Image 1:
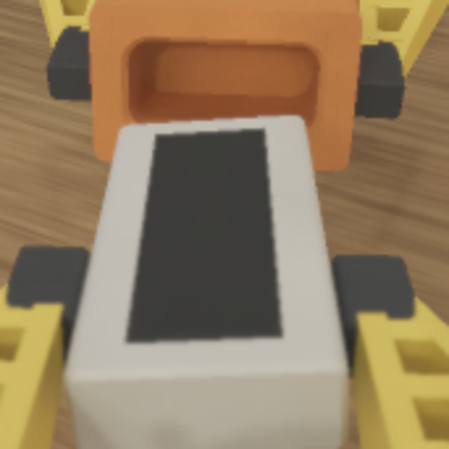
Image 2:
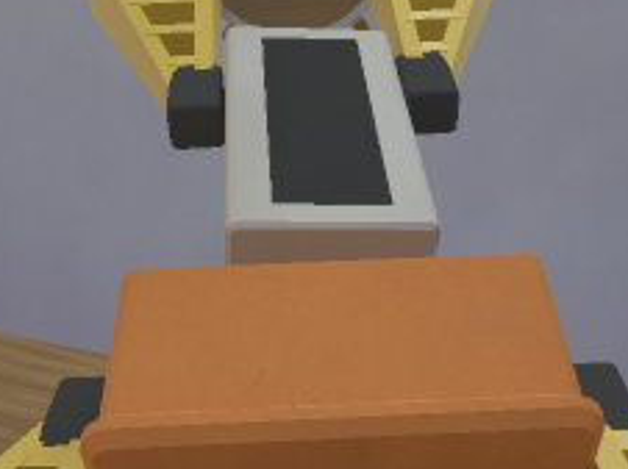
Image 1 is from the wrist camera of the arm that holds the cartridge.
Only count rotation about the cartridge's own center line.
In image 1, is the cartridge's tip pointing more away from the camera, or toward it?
Away
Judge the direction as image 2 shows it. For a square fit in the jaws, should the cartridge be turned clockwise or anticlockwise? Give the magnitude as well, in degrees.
Anticlockwise, 5 deg
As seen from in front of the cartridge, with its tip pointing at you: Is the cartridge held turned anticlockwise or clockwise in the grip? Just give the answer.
Clockwise
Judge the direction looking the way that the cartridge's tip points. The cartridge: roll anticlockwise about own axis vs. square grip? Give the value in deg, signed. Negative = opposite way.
5
